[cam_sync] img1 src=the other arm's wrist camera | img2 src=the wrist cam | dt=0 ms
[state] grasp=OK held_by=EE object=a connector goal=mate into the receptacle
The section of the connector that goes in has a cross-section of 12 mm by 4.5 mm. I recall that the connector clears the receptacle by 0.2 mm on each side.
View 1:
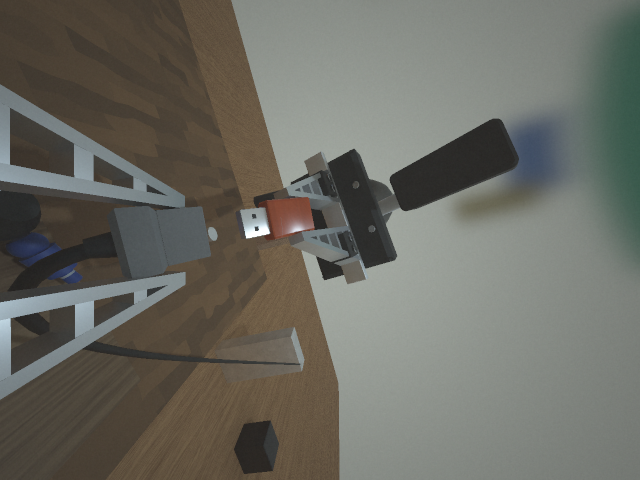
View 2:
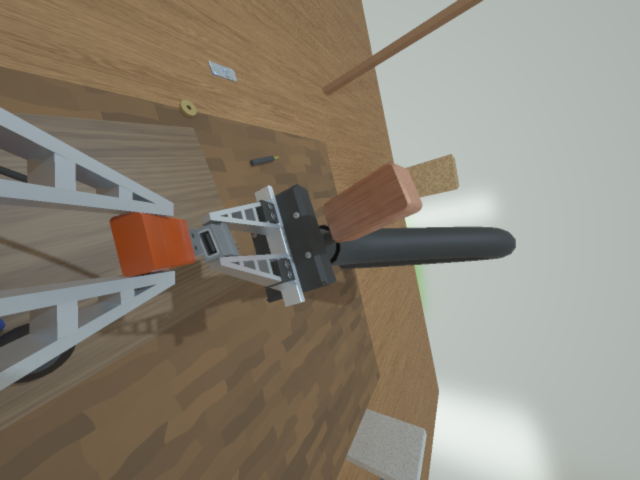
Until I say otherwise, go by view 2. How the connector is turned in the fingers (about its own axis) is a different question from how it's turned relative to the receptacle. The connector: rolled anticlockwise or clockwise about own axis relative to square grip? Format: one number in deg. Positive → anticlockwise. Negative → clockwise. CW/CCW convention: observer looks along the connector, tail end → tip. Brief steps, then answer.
Across its tip, its midline runs from (192,229) to (198,255)
Square in the fingers, that would run from (195,229) to (195,256)
So it's rolled about 12° anticlockwise
Answer: 12
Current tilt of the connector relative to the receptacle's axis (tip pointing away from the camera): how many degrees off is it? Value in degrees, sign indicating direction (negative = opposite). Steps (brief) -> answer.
Tip at (195,242)
30 mm back along its center line: (148,243)
If it were straight, that would be at (152,242)
The difference has a component of 4.0 px further from the camera
At about 3.45 px/mm, that's 4.0 / 3.45 = 1.2 mm
Its tail end leans asin(1.2 / 30) = 2° that way, so its tip points nearer to the camera
Answer: -2
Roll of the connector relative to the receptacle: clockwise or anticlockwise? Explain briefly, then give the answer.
Across its tip, its midline runs from (192,229) to (198,255)
Matched to the receptacle, that would run from (190,230) to (200,255)
So it's rolled about 9° clockwise
Answer: clockwise
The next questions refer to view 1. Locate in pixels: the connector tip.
(240,225)
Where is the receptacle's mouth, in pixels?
(202,230)
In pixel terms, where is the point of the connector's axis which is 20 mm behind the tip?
(280,218)
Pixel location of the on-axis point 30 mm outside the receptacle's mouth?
(273,219)
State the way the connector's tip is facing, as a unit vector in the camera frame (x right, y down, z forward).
[-0.70, 0.20, -0.69]
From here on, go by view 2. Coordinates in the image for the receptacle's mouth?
(208,243)
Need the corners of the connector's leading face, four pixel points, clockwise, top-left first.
(187,231), (197,228), (203,254), (193,257)
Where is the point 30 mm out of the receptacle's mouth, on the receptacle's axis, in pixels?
(176,242)
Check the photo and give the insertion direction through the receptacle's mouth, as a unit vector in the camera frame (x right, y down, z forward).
[-0.11, 0.02, 0.99]
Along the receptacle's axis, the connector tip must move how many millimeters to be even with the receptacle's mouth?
14.2 mm
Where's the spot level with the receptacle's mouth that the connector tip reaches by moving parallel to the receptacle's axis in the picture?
(208,243)
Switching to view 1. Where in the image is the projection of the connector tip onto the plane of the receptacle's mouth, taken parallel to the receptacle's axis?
(202,231)
